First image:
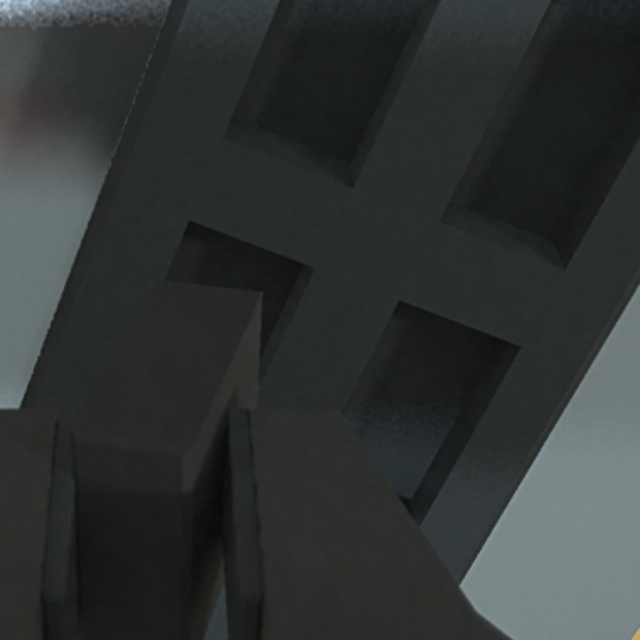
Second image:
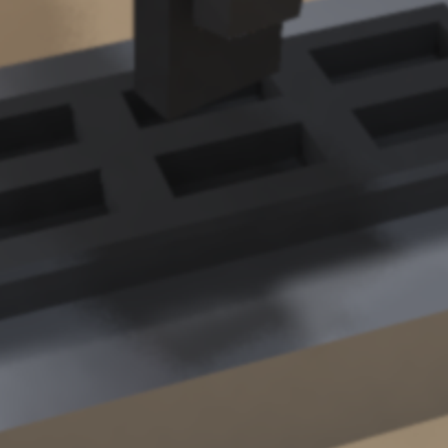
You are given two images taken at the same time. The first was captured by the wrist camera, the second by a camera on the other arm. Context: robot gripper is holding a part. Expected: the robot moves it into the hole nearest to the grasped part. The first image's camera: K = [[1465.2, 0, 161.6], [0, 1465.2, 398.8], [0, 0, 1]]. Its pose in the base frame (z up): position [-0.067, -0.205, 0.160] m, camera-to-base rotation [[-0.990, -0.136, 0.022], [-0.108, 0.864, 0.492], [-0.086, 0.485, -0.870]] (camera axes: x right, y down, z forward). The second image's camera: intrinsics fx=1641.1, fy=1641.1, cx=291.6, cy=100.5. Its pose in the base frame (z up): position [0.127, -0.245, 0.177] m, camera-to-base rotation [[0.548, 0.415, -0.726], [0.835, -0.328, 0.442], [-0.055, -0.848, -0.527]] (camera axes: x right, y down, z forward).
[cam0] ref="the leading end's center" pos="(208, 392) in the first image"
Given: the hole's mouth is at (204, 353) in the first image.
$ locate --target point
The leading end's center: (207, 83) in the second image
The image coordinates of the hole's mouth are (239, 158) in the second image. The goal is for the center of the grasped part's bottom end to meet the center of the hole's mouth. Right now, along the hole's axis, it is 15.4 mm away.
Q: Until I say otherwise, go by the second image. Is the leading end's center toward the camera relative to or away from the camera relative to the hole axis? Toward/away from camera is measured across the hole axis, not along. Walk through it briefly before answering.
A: The second image: leading end at (207, 83), hole at (239, 158)
The first image: leading end at (208, 392), hole at (204, 353)
Let g be the gap along the axis, d the offset away from the second image's camera, and s the offset to the right in the second image
s ≈ -4.1 mm
In the second image it looks 12.1 mm out along the axis: 0.83 g + 0.55 d + 0.01 s = 12.1
In the first image it looks 0.8 mm across the axis (right is positive): 0.88 d - 0.48 s = 0.8
Solving: g = 15.5 mm, d = -1.3 mm
=> Toward
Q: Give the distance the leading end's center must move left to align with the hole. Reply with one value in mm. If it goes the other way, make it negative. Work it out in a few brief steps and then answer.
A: Leading end at (207, 83), hole at (239, 158)
Gap along the axis ≈ 15.4 mm
Pushed straight in, it lands at (215, 165)
Its miss has a component of 25.1 px left
Scale that way ≈ 6.18 px/mm
Offset = 25.1 / 6.18 = 4.1 mm
=> -4.1
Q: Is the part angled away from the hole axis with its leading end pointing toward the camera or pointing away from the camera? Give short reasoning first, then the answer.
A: If it were straight, the part would be seen about 59° from end-on
It's seen about 52° from end-on
Its rear end leans 59 - 52 = 7° toward the camera, so its leading end points away from the camera
=> Away
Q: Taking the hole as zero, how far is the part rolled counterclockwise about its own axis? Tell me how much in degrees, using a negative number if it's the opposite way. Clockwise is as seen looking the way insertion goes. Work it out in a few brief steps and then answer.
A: Across its leading end, its midline runs from (153, 107) to (258, 61)
Matched to the hole, that would run from (144, 94) to (269, 73)
So it's rolled about 20° counterclockwise
=> 20
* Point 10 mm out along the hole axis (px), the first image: (198, 401)
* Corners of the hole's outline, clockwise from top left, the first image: (189, 220), (315, 268), (218, 475), (101, 432)
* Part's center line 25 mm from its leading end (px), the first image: (136, 550)
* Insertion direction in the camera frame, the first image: [0.09, -0.48, 0.87]
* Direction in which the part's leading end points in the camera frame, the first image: [0.25, -0.48, 0.84]
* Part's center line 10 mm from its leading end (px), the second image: (209, 32)
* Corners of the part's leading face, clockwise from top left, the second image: (139, 94), (243, 49), (274, 73), (168, 120)
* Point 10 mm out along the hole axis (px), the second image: (235, 106)
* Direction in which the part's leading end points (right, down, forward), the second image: [-0.06, 0.78, 0.62]
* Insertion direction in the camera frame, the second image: [0.06, 0.85, 0.53]
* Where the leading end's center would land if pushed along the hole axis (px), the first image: (217, 317)
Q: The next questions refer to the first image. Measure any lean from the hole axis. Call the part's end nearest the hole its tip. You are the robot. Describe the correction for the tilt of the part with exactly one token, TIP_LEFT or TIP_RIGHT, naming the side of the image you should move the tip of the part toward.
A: TIP_LEFT
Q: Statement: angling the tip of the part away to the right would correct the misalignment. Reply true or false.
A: false
